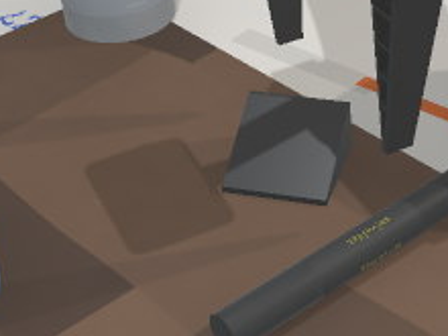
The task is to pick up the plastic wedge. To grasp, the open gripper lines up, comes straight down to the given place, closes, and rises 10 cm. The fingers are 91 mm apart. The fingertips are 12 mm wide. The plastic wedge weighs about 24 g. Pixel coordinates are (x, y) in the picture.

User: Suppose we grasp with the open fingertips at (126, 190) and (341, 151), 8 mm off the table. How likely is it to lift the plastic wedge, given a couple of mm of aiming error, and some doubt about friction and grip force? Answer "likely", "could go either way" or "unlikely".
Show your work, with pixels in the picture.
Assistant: Way in: a finger hits the plastic wedge at (343, 118).
Answer: unlikely
